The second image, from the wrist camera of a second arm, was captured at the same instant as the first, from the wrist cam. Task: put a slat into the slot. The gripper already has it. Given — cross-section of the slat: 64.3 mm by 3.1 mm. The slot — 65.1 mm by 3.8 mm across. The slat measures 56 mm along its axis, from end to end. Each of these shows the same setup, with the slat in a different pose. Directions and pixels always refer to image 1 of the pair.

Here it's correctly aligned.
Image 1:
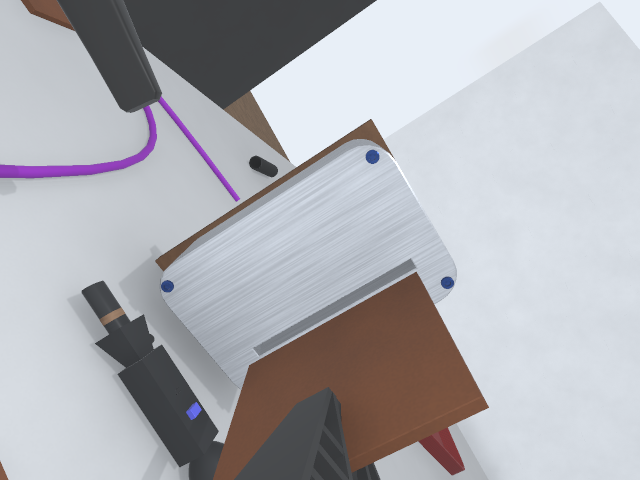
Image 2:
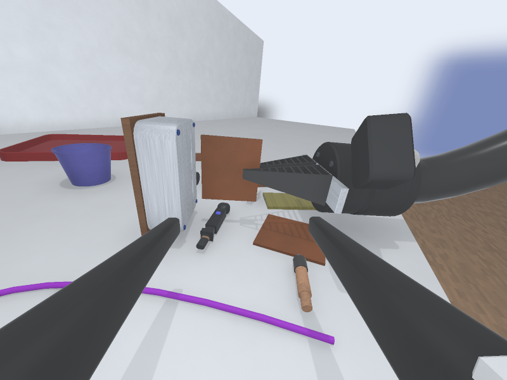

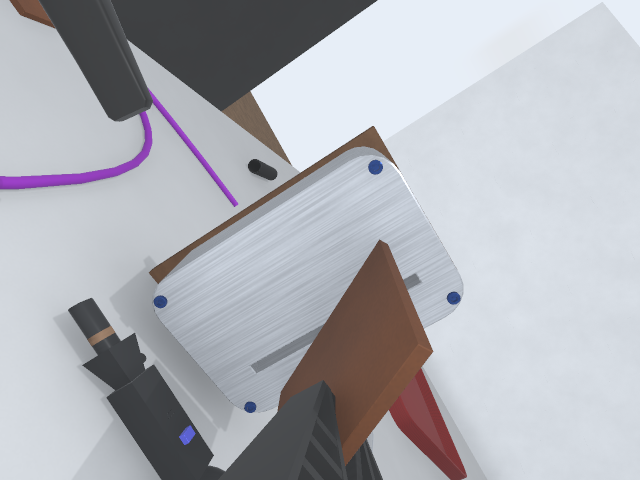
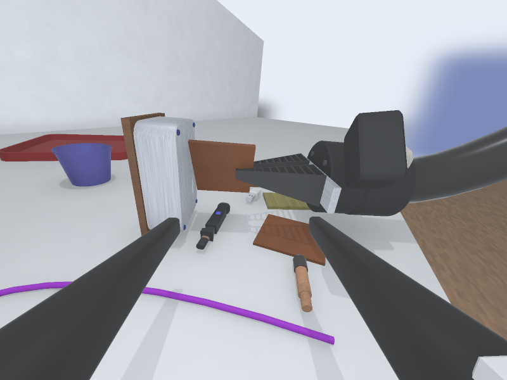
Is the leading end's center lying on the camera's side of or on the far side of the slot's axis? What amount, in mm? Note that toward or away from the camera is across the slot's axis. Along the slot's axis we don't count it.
2.6 mm to the camera's side
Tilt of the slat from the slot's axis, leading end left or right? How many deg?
0.0 degrees
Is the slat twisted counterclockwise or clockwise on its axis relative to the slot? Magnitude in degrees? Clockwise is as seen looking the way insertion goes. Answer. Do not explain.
27.7 degrees counterclockwise
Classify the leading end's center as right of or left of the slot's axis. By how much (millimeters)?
0.5 mm left
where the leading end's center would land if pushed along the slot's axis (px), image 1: (330, 319)

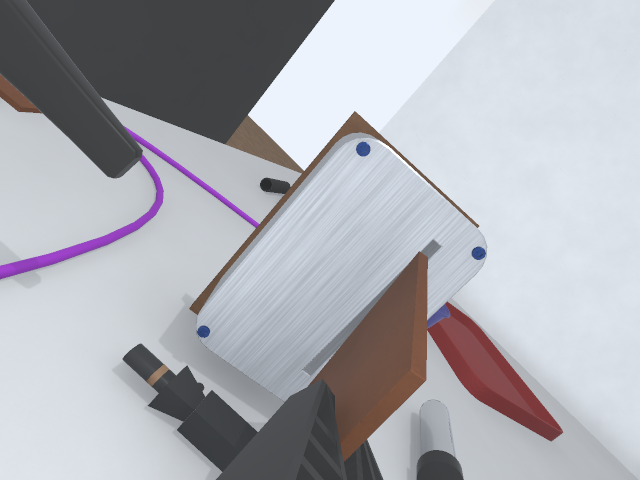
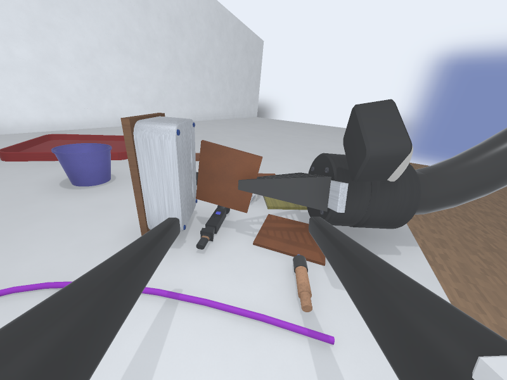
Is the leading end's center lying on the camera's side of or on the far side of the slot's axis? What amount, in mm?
1.5 mm to the far side
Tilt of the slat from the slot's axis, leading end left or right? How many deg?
13.3 degrees right
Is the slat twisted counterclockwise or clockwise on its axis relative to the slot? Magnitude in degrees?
8.2 degrees counterclockwise
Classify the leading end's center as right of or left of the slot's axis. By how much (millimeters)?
2.8 mm left
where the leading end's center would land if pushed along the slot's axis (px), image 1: (360, 317)

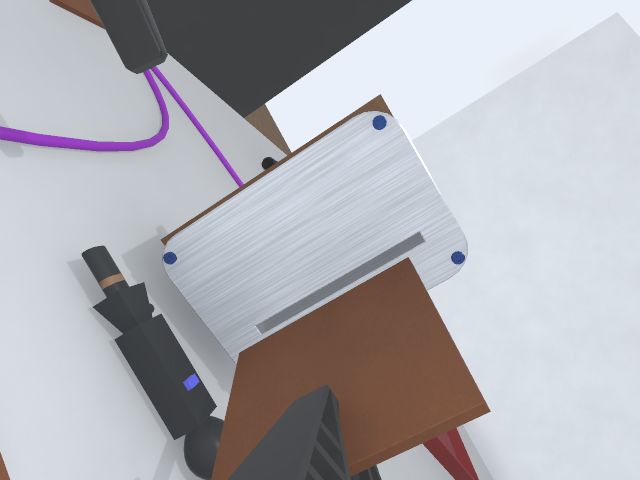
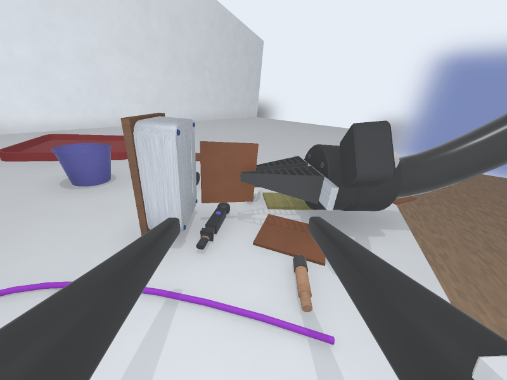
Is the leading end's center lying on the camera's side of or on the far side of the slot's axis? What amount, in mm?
5.6 mm to the far side
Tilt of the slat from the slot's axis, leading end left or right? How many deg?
6.4 degrees left
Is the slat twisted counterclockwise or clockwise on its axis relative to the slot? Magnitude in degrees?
0.0 degrees
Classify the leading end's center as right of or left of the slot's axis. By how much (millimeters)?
3.9 mm left
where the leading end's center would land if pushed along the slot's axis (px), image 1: (323, 299)

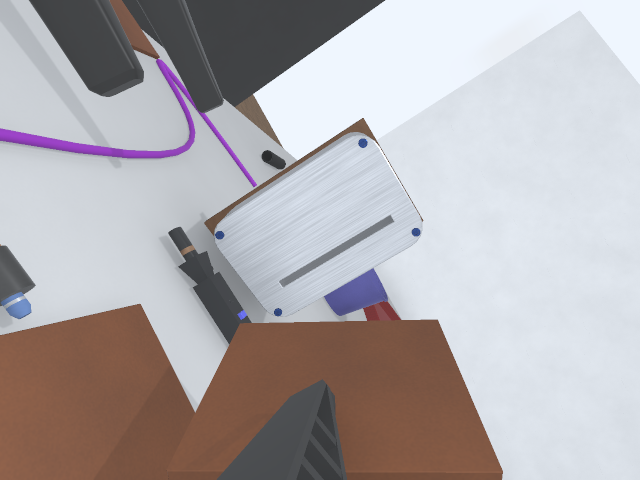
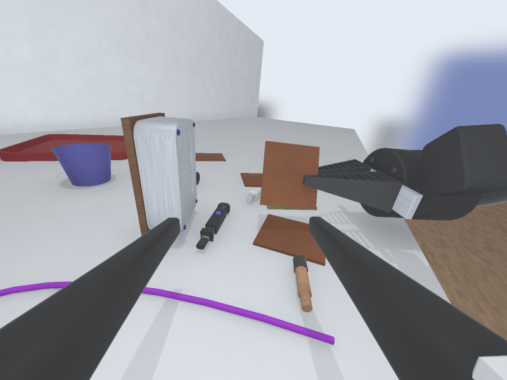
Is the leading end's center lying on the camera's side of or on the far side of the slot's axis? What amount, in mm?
0.2 mm to the camera's side
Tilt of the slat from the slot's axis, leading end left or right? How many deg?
2.3 degrees right
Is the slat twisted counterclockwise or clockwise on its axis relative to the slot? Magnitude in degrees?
29.6 degrees clockwise
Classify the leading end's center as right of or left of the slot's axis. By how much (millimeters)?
0.2 mm right
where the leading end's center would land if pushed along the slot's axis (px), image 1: (335, 252)
